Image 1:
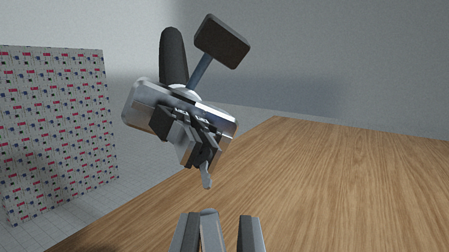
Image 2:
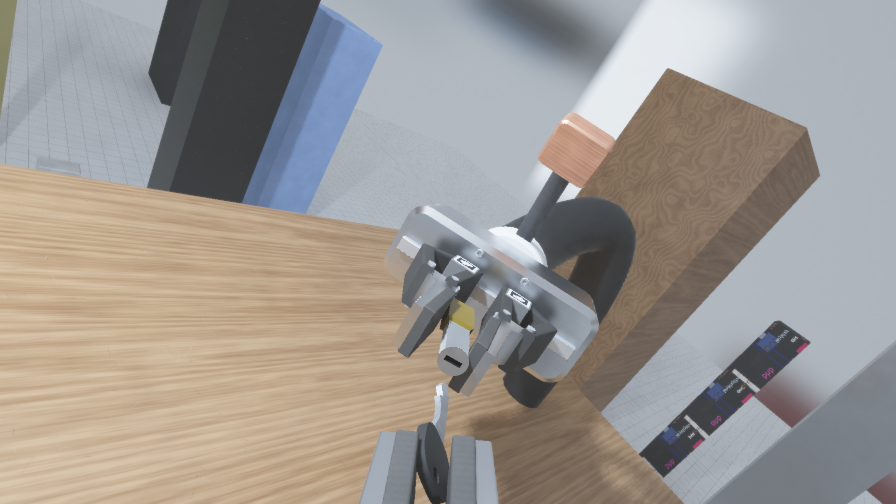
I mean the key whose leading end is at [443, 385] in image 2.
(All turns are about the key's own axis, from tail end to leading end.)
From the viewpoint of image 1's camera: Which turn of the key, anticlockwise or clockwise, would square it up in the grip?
anticlockwise
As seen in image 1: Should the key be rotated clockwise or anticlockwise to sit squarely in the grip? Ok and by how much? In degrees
25° anticlockwise
